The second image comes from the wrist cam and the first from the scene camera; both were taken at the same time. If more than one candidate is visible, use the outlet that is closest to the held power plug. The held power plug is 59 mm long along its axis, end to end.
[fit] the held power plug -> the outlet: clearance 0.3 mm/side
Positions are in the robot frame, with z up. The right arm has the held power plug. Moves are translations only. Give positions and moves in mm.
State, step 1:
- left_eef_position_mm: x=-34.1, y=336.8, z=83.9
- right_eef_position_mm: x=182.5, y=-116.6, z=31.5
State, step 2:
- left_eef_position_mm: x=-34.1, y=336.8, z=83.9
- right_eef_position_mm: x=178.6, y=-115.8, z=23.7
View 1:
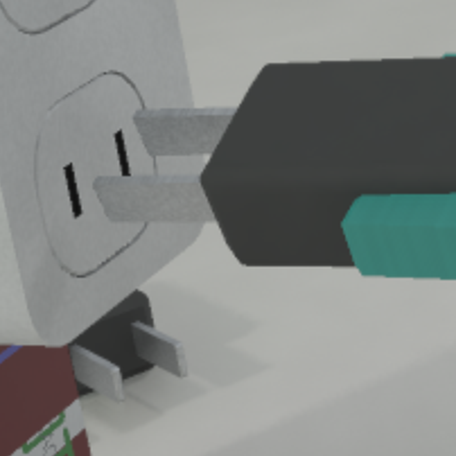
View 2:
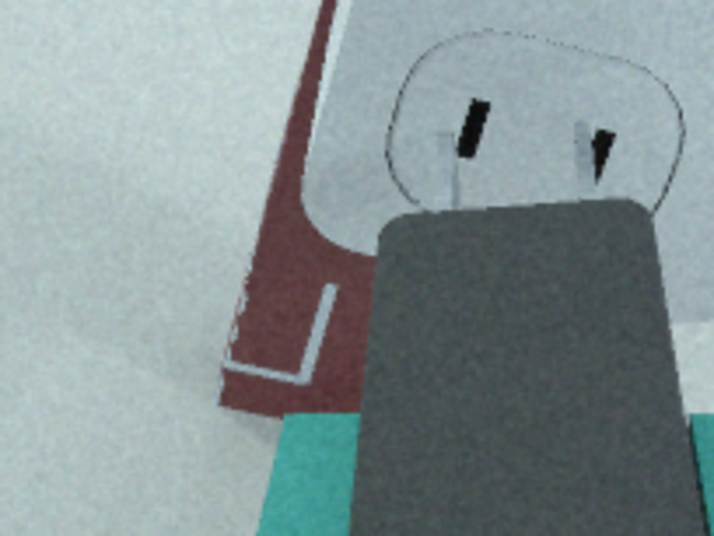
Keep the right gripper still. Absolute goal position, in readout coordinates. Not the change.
x=178.6, y=-115.8, z=23.7
